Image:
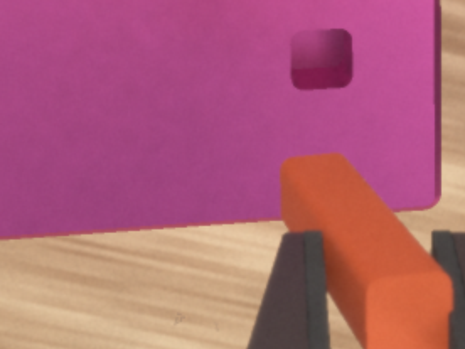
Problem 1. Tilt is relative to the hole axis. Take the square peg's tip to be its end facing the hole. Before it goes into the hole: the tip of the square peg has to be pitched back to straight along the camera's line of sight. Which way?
Toward the lens
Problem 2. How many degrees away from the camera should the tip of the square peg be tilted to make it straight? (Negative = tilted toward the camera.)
-4°
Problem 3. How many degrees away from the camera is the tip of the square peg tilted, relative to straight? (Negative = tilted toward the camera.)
4°
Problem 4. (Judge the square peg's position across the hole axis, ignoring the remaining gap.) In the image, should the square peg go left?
No
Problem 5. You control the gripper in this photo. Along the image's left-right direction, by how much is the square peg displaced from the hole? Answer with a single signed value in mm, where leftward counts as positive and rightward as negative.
+6 mm
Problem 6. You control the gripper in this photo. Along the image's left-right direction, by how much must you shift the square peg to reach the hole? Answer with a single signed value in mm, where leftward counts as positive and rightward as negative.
-6 mm
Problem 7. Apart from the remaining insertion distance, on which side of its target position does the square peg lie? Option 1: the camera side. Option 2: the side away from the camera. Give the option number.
2
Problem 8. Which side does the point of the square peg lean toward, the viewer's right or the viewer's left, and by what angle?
The viewer's left, 9°
